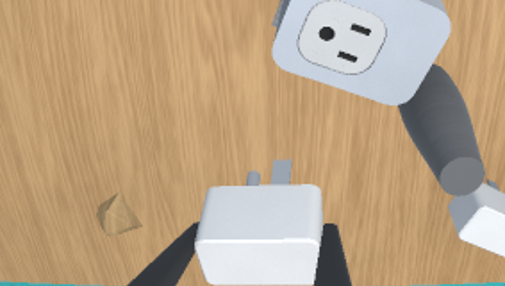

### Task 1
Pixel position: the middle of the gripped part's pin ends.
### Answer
(270, 174)
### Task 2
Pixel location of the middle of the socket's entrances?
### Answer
(341, 38)
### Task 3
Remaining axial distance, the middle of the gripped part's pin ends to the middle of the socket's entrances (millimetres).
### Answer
37.7 mm
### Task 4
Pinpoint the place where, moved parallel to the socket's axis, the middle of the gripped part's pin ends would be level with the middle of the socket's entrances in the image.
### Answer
(279, 113)
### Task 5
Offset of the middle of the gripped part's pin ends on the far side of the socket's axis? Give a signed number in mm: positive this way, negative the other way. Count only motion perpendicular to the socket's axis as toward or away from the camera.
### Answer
36.7
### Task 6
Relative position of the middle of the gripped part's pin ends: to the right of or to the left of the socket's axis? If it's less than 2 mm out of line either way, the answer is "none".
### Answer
left
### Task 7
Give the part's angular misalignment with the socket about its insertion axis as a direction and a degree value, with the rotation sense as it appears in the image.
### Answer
anticlockwise 23 deg
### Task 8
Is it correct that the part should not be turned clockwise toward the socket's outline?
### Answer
No
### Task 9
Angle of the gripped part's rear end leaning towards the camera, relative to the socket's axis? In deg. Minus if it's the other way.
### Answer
0
